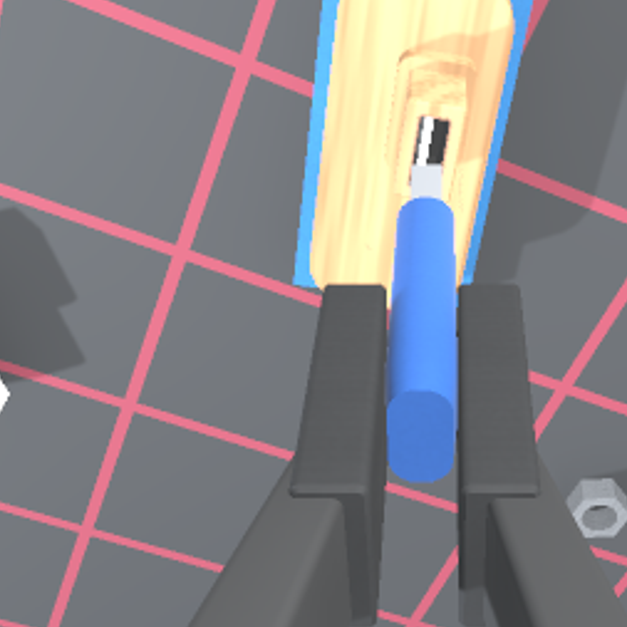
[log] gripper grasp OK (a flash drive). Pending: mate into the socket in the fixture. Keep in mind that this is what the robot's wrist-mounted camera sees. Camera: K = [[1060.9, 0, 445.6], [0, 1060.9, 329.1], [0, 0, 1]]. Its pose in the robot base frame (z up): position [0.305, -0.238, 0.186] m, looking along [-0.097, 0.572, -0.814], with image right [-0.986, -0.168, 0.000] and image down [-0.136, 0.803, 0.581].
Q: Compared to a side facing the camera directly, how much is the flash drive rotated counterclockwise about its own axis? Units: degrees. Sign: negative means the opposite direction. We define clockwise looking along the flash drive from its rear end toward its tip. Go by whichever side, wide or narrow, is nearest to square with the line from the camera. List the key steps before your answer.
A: Across its tip, its midline runs from (412, 200) to (442, 200)
Square to the camera, that would run from (412, 200) to (442, 201)
So it's rolled about 2° counterclockwise
So: 2
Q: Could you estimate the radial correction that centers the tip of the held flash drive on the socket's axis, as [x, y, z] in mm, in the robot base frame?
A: [0.1, -1.2, 0.0]
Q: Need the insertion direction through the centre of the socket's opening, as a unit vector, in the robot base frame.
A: [0.00, 0.00, -1.00]
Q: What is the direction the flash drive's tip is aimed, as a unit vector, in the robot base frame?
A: [0.00, 0.00, -1.00]
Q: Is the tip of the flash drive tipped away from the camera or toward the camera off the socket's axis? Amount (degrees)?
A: 0°
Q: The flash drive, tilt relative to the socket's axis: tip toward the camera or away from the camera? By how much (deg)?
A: 0°
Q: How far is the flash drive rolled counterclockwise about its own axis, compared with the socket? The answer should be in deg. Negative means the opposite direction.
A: 10
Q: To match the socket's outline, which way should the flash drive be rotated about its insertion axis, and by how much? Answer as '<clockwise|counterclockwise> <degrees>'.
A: clockwise 10
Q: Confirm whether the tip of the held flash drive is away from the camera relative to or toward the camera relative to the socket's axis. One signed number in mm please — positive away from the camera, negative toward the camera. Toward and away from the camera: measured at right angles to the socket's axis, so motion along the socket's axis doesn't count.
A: 1.2
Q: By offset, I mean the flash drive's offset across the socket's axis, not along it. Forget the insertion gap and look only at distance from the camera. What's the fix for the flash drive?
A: Move it toward the camera.
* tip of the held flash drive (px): (427, 200)
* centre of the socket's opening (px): (429, 153)
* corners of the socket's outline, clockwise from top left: (420, 116), (450, 121), (437, 189), (408, 185)
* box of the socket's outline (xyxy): [408, 116, 450, 189]
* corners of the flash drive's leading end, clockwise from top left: (411, 164), (442, 164), (442, 235), (413, 235)
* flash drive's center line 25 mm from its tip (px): (424, 292)
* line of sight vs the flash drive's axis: 28°
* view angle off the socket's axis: 26°
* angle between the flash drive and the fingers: 0°
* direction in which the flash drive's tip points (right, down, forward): [0.00, -0.58, 0.82]
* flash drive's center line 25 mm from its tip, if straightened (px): (424, 293)
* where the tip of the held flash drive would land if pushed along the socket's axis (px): (428, 160)
